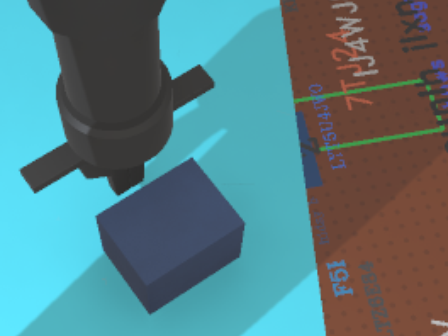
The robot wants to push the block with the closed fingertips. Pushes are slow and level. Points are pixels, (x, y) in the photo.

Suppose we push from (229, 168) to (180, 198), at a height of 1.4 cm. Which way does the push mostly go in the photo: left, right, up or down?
left

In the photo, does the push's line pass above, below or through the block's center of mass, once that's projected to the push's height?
Above it

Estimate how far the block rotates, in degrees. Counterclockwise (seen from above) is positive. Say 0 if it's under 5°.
21
